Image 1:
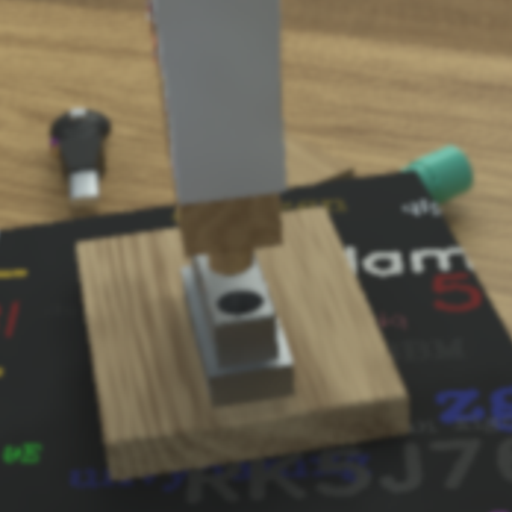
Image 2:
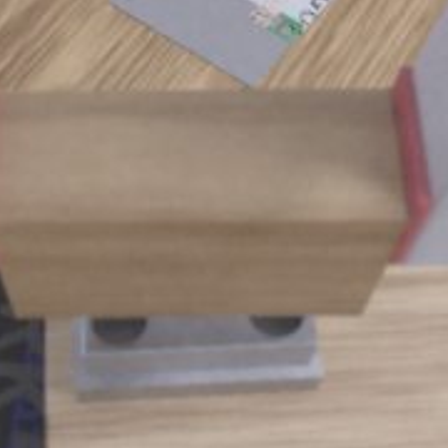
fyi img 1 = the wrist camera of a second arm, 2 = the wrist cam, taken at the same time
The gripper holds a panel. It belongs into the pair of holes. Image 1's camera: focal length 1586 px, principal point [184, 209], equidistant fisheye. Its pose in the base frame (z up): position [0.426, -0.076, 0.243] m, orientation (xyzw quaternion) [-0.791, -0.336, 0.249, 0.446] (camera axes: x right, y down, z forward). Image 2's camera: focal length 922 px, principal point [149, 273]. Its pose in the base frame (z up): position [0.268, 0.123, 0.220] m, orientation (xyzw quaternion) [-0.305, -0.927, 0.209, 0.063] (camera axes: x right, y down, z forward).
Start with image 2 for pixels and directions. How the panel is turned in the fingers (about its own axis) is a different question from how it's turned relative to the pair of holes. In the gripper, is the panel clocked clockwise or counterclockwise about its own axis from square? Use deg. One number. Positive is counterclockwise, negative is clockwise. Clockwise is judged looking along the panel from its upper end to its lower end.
0.0
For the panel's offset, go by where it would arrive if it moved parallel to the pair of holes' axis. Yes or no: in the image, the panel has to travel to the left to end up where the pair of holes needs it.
No
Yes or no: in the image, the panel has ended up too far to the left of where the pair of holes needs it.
Yes
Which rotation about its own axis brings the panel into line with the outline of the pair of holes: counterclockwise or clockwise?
Counterclockwise
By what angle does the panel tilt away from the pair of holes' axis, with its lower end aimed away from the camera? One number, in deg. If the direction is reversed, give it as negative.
0.0
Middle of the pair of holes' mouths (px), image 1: [229, 269]
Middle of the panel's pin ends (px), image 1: [224, 232]
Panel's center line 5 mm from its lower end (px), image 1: [222, 208]
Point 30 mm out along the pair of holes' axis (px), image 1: [216, 123]
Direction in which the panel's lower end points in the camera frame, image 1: [0.09, 0.87, 0.48]
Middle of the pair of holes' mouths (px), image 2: [197, 314]
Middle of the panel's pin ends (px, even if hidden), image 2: [185, 287]
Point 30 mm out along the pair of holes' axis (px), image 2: [206, 218]
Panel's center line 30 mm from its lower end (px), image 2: [192, 176]
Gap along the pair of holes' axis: 9.0 mm
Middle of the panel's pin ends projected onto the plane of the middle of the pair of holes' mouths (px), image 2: [184, 311]
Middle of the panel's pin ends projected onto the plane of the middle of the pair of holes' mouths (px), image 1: [228, 275]
